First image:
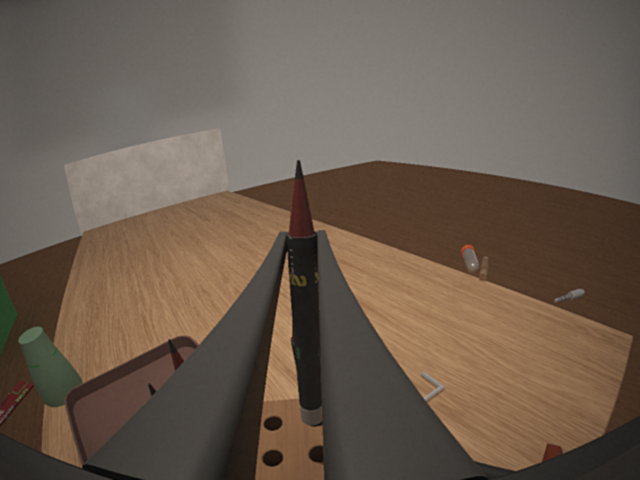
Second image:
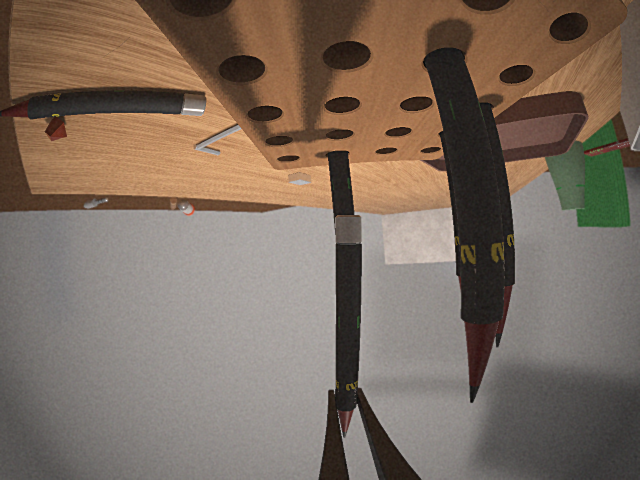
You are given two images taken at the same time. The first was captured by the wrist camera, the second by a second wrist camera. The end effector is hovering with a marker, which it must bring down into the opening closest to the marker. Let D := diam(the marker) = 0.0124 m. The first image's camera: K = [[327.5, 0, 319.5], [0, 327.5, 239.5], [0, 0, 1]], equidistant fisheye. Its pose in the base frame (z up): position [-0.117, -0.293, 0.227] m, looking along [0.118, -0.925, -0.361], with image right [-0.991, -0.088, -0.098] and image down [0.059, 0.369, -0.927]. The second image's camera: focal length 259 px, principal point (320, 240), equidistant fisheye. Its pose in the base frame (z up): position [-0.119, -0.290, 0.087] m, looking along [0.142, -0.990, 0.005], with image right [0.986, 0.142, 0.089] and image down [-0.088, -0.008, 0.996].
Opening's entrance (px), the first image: (319, 453)
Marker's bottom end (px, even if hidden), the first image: (312, 418)
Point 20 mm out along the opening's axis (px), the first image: (315, 436)
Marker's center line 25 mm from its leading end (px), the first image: (310, 386)
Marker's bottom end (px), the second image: (348, 215)
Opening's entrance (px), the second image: (339, 135)
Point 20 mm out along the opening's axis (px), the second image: (344, 174)
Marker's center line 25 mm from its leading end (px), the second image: (348, 268)
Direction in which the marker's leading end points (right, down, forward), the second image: [-0.01, -1.00, -0.07]
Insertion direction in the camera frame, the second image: [-0.09, -1.00, 0.00]
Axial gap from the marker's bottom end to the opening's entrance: 40 mm
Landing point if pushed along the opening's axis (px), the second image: (339, 135)
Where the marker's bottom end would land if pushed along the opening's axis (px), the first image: (319, 454)
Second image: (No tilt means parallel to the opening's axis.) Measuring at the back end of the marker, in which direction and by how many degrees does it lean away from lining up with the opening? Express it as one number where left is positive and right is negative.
+4.6°
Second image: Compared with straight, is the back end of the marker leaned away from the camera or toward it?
Away from the camera
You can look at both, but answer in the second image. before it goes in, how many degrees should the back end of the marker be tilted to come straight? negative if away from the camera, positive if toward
+3.0°
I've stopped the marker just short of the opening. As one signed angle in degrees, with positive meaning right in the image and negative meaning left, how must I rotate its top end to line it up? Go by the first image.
-4.6°
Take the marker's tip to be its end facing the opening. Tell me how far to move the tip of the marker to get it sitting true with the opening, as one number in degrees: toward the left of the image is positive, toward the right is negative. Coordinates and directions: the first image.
-4.6°
